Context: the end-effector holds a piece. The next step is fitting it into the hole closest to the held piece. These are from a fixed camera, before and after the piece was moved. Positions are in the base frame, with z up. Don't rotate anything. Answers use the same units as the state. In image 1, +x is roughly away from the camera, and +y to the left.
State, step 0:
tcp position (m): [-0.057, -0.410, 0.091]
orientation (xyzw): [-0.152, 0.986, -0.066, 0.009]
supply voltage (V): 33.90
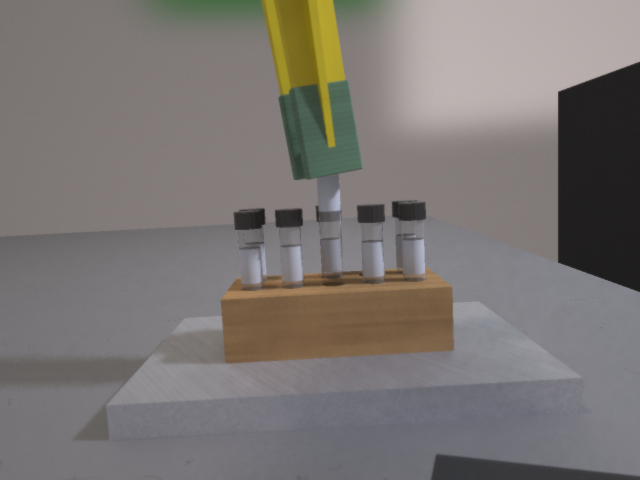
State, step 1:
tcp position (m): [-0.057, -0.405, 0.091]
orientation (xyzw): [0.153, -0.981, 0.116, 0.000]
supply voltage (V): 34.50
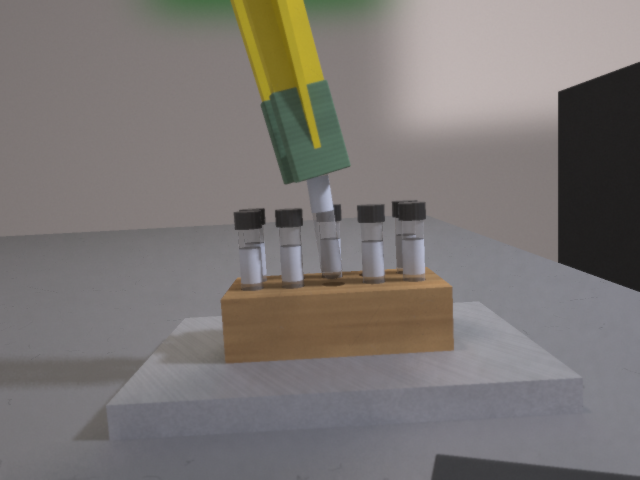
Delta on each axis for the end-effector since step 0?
[0.000, 0.005, 0.000]
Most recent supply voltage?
34.50 V
